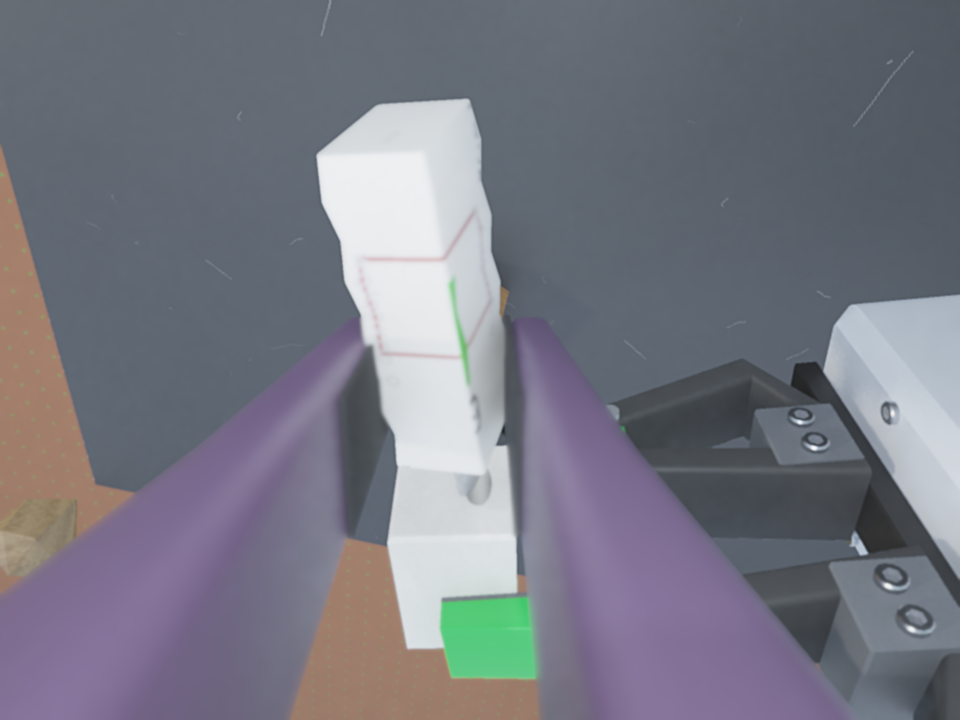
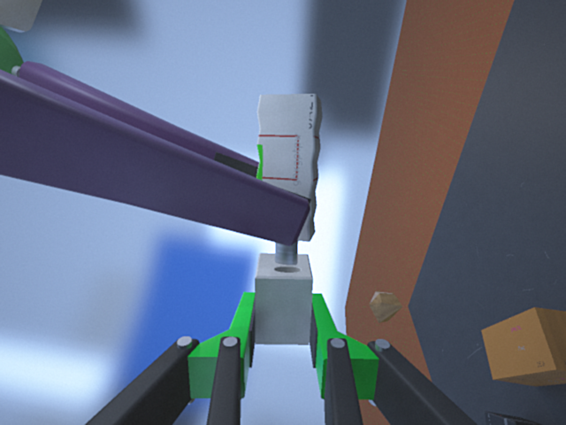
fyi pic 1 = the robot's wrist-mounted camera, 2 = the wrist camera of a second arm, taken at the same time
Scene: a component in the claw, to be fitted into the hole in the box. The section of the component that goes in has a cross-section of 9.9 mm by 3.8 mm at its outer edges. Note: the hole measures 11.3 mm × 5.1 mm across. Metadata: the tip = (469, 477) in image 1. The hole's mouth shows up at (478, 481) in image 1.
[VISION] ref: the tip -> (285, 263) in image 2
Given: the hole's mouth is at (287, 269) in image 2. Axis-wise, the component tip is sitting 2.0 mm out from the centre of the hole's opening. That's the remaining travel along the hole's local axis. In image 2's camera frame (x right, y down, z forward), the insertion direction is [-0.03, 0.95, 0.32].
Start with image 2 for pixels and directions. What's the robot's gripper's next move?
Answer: Tilt the component's back end 5° toward the viewer, pivoting on its tip. Turn it 15° anticlockwise, as seen from its back end. Shift the component 1 mm to the right and 2 mm toward the viewer. Then push it straight in.
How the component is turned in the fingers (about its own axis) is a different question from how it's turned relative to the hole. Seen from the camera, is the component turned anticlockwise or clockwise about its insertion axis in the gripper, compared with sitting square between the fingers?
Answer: Clockwise
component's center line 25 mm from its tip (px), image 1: (447, 370)
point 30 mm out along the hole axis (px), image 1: (470, 352)
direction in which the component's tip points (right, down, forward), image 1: [0.13, 0.80, 0.58]
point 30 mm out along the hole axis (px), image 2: (290, 200)
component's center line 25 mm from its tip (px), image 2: (287, 205)
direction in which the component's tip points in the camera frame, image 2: [-0.03, 0.97, 0.23]
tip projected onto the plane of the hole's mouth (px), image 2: (285, 267)
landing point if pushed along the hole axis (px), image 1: (470, 485)
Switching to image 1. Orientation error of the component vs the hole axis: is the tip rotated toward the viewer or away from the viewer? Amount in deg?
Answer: 1° toward
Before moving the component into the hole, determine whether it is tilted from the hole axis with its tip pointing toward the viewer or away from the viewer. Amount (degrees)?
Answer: 1° toward
